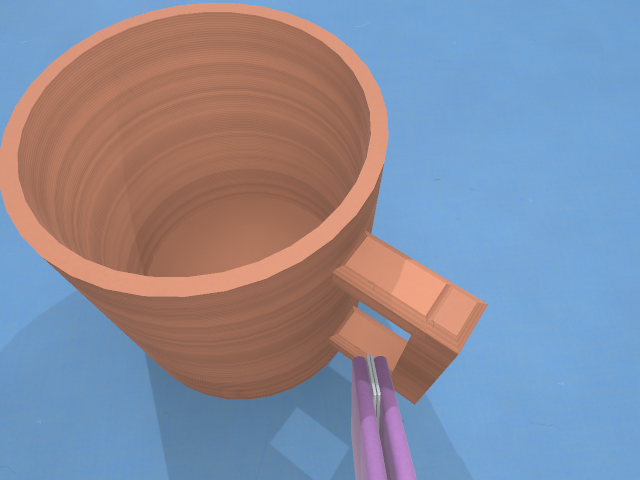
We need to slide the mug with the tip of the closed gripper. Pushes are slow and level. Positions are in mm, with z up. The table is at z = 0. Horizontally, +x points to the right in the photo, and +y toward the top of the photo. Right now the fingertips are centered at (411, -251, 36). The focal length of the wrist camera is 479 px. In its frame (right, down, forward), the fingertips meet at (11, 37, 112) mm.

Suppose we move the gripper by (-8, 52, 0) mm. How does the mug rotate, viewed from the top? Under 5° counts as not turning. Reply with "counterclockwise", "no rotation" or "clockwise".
counterclockwise

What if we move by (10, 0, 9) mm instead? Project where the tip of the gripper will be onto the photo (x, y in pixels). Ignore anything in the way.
(418, 387)
